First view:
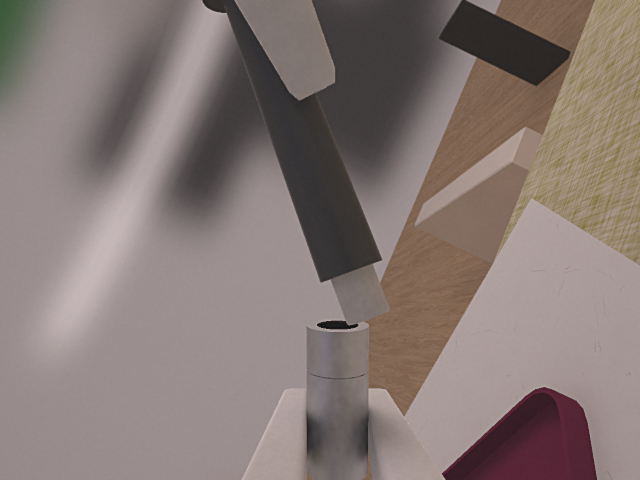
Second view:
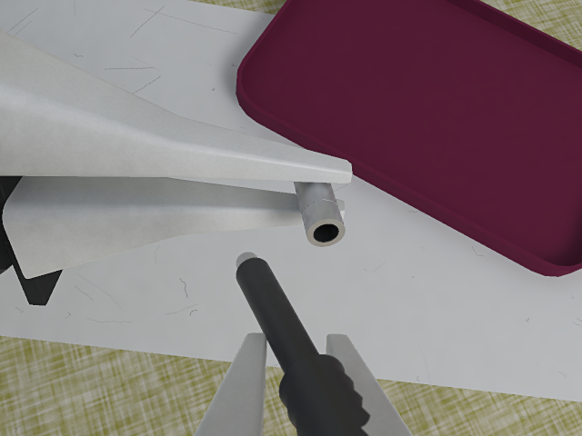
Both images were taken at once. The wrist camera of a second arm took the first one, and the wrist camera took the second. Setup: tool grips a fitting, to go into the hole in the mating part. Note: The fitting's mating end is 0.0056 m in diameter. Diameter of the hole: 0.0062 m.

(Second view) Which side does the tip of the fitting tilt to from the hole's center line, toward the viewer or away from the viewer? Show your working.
If it were straight, the fitting would be seen about 48° from end-on
It's seen about 30° from end-on
Its tail end leans 48 - 30 = 18° toward the viewer, so its tip points away from the viewer
=> Away
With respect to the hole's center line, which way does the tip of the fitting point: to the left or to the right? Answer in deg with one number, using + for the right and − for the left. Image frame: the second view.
-13
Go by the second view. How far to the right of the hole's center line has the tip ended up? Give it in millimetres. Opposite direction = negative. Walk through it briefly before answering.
Tip at [246, 261], hole at [326, 233]
Gap along the axis ≈ 5.5 mm
Pushed straight in, it lands at [244, 245]
Its miss has a component of 82.1 px to the left
Scale that way ≈ 3.98 px/mm
Offset = 82.1 / 3.98 = 20.6 mm
=> -20.6
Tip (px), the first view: [368, 317]
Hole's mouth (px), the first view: [337, 324]
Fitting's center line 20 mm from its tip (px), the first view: [312, 167]
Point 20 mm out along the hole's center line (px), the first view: [338, 199]
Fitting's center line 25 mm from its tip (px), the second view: [276, 317]
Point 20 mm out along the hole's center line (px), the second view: [343, 295]
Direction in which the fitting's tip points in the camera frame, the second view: [-0.30, -0.37, 0.88]
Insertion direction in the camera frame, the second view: [-0.14, -0.68, 0.72]
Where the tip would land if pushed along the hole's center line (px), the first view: [368, 361]
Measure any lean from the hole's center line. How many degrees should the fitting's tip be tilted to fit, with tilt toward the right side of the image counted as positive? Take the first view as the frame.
-21°
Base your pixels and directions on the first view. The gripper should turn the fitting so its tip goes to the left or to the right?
So the tip goes to the left.
